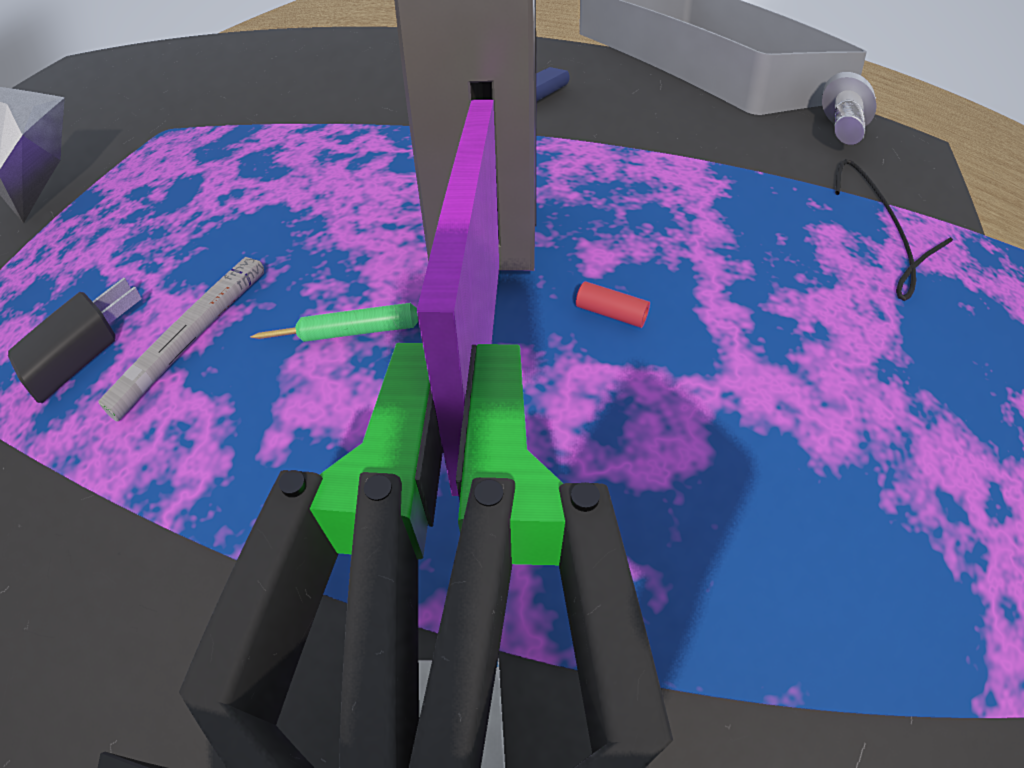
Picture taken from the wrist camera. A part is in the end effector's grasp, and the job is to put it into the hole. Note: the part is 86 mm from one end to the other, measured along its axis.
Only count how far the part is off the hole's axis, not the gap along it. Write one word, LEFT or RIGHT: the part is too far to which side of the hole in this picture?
RIGHT
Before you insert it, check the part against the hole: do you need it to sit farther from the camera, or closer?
Closer
